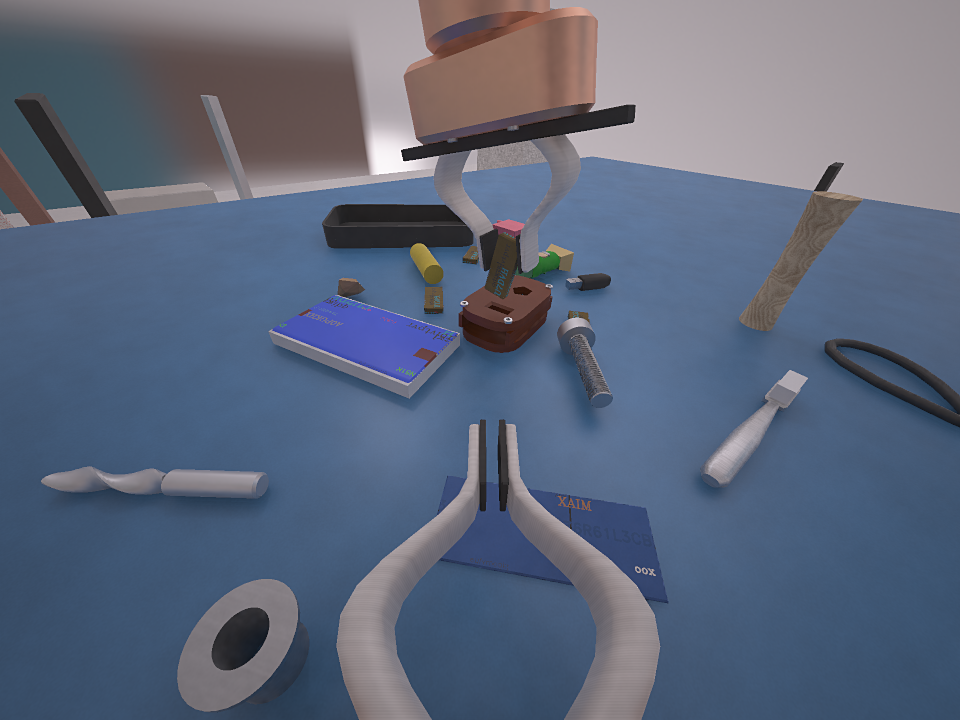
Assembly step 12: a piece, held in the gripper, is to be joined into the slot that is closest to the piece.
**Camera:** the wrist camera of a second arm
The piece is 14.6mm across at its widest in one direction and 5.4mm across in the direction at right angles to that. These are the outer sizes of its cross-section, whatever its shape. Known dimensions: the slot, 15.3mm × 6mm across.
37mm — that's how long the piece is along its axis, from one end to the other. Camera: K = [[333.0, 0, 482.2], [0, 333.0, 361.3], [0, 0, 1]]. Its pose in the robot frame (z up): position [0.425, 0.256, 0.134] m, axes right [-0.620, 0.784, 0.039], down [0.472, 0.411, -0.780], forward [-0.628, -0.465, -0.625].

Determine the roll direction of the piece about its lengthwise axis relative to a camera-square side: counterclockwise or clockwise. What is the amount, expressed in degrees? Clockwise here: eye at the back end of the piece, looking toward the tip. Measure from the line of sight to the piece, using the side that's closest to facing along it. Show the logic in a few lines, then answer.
Across its tip, its midline runs from (487, 288) to (504, 298)
Square to the camera, that would run from (485, 289) to (505, 296)
So it's rolled about 24° clockwise
So: clockwise, 24 degrees
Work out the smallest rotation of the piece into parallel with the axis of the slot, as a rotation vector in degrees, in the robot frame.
[13, 1, 0]
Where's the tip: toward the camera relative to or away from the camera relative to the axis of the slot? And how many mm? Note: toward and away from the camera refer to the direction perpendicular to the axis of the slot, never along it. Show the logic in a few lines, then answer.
Tip at (495, 293), slot at (499, 307)
Gap along the axis ≈ 13.1 mm
Pushed straight in, it lands at (494, 311)
Its miss has a component of 3.7 px toward the camera
Scale that way ≈ 0.76 px/mm
Offset = 3.7 / 0.76 = 4.9 mm
So: toward, 4.9 mm
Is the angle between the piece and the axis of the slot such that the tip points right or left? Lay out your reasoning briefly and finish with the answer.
Tip at (495, 293)
30 mm back along its center line: (509, 249)
If it were straight, that would be at (498, 245)
The difference has a component of 10.4 px right
At about 1.76 px/mm, that's 10.4 / 1.76 = 5.9 mm
Its back end leans asin(5.9 / 30) = 11° that way, so its tip points left
So: left
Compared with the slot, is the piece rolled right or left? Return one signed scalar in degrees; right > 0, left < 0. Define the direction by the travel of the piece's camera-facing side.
0
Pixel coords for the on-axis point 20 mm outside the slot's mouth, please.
(501, 279)
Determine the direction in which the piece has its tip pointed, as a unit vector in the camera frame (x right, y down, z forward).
[-0.23, 0.68, 0.70]
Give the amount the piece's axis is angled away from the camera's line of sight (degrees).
58 degrees
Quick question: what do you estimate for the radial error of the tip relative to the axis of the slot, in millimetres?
5.8 mm
